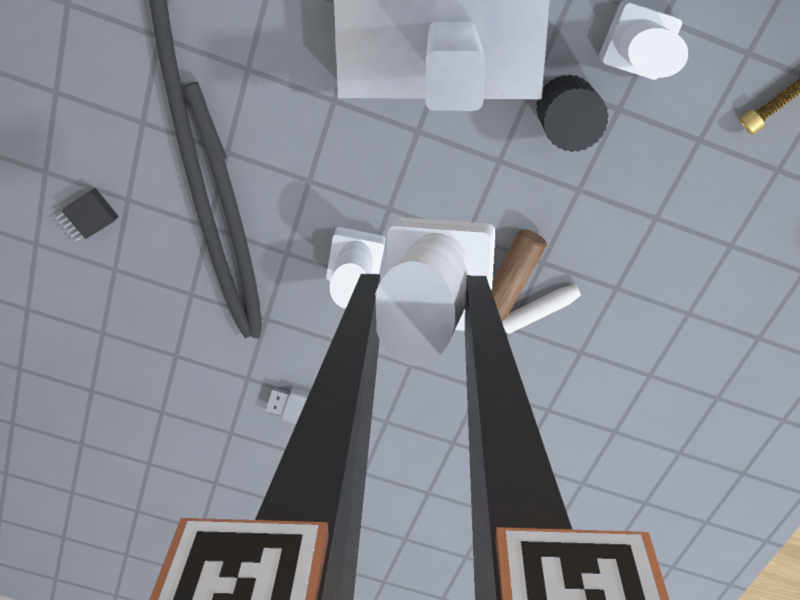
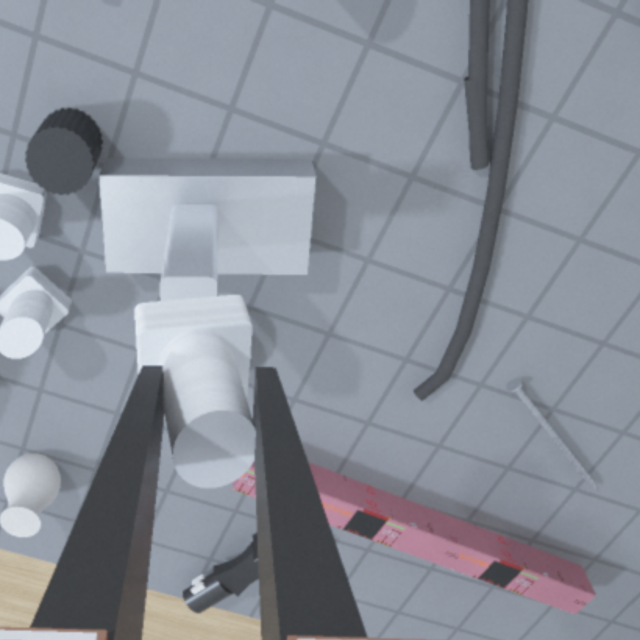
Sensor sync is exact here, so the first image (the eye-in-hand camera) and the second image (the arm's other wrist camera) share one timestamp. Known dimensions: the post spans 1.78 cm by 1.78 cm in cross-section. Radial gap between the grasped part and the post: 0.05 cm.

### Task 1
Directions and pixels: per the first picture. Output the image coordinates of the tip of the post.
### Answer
[454, 81]
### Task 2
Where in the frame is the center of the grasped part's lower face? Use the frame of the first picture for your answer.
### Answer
[444, 268]
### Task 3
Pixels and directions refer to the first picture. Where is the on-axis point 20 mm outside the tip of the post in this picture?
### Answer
[456, 96]
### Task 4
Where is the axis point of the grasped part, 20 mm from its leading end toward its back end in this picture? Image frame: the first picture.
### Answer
[427, 293]
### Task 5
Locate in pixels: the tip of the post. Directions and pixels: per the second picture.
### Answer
[188, 302]
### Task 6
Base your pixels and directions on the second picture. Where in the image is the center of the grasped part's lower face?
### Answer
[189, 340]
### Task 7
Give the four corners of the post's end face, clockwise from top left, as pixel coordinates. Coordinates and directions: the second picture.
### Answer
[159, 276], [217, 277], [216, 327], [161, 326]
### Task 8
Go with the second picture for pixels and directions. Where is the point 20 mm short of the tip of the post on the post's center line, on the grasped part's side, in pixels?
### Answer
[185, 334]
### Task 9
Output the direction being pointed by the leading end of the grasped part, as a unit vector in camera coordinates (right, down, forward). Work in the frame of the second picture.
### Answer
[-0.15, -0.68, 0.72]
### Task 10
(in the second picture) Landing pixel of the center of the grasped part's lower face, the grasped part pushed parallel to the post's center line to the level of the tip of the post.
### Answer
[198, 216]
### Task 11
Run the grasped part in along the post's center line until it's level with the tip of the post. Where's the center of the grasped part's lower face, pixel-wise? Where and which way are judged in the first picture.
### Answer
[442, 171]
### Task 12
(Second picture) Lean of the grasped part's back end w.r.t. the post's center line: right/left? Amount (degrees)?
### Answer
11.6° right
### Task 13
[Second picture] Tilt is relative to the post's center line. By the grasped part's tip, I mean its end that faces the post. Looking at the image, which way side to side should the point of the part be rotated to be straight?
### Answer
Right
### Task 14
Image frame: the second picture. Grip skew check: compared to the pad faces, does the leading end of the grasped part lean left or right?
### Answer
left
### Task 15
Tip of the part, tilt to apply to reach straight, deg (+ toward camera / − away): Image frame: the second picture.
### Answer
-8.3°
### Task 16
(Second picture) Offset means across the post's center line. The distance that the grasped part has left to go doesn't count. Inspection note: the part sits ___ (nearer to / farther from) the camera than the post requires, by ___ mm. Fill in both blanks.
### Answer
Nearer to, 28.8 mm
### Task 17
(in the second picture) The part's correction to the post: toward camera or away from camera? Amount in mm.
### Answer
Away from camera, 28.8 mm.
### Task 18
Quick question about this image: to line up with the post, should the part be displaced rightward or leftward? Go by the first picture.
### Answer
It should be displaced rightward.
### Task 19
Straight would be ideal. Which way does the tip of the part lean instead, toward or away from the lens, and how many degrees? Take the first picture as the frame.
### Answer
Away from the lens, 9.9°
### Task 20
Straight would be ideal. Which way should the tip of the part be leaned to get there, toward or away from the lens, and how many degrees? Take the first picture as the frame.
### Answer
Toward the lens, 9.9°
